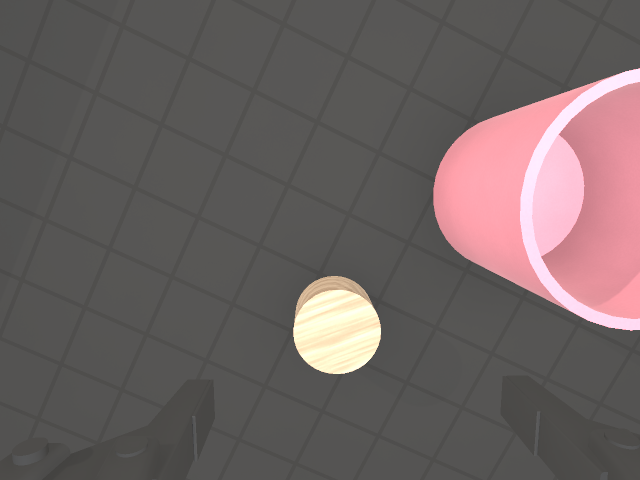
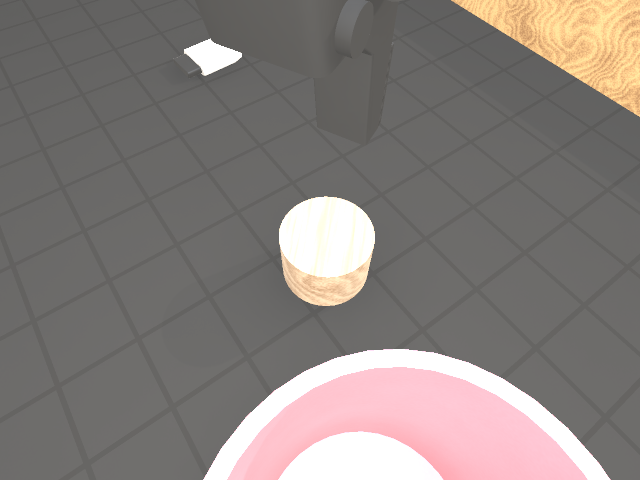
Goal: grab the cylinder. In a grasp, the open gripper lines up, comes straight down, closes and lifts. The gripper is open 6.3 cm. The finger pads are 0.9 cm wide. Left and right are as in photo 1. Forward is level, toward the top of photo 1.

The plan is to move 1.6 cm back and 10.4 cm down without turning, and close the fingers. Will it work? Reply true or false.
true

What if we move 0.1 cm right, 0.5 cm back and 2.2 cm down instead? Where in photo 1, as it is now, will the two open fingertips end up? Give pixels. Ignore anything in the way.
(235, 373) and (467, 371)

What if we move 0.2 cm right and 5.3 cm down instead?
(254, 319) and (438, 317)

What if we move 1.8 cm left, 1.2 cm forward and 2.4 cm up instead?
(60, 409) and (459, 403)

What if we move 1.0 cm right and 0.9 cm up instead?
(256, 421) and (572, 417)

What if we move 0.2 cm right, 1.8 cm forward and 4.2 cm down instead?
(249, 276) and (451, 274)

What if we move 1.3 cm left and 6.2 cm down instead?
(218, 312) and (392, 310)

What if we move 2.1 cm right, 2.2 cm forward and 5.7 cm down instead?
(311, 253) and (492, 251)

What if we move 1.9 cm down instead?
(232, 362) and (471, 359)
